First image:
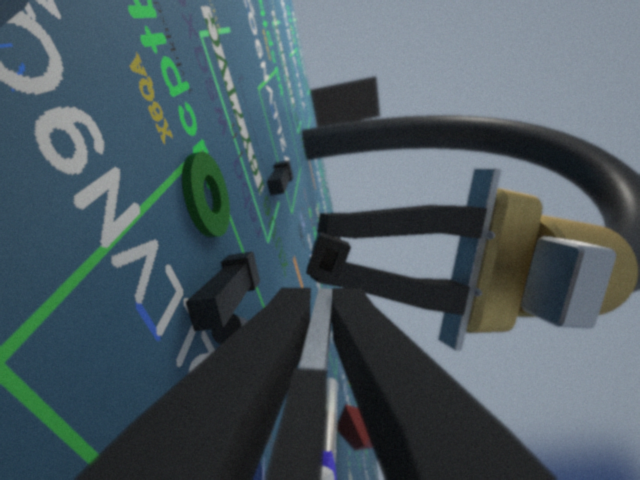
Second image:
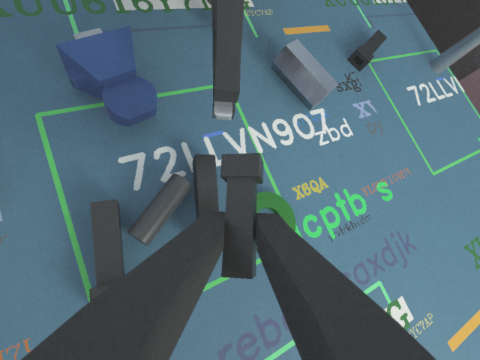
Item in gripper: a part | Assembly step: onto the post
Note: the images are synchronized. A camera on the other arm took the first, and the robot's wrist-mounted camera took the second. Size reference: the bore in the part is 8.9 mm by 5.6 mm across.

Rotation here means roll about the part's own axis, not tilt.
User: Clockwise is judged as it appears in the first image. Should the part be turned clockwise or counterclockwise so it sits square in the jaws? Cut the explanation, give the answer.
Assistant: counterclockwise
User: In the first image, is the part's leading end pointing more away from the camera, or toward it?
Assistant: toward
